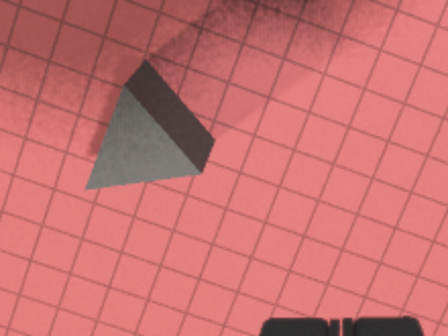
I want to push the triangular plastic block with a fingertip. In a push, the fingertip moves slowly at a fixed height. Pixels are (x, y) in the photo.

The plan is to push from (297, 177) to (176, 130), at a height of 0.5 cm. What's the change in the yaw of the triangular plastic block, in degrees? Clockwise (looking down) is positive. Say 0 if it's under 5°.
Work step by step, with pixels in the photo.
In the photo, it goes mostly left.
The center of mass is at (147, 133). Projected to the push's height, it's at (154, 123).
The push's line passes through the center of mass.
Pushing left, through the center of mass, slides it with almost no turn.
Answer: 0
